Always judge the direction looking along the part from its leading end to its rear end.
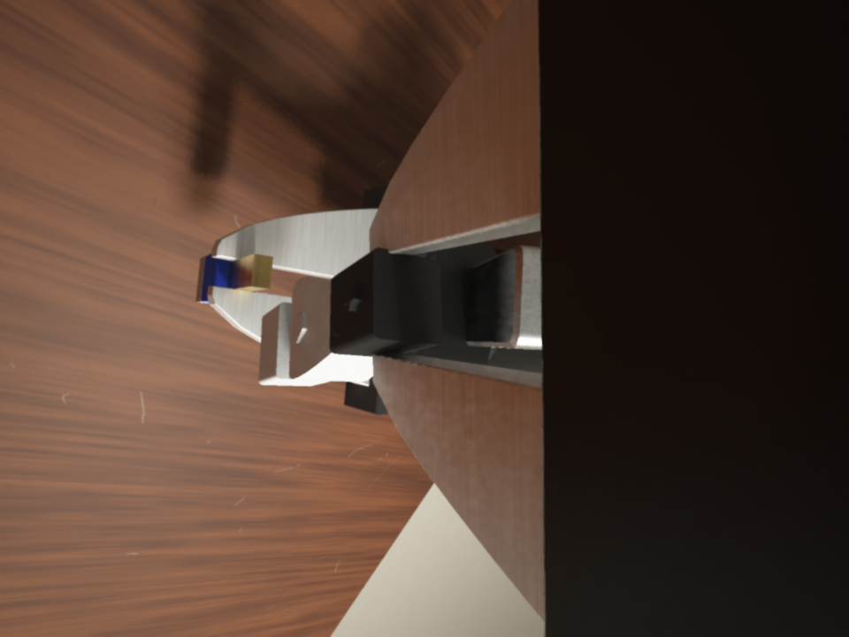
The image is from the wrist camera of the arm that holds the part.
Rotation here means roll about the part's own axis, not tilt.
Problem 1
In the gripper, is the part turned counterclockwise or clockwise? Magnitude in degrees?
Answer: 9° counterclockwise
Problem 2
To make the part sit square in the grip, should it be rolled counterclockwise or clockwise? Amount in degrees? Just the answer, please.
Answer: 9° clockwise
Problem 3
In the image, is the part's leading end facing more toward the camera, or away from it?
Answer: away
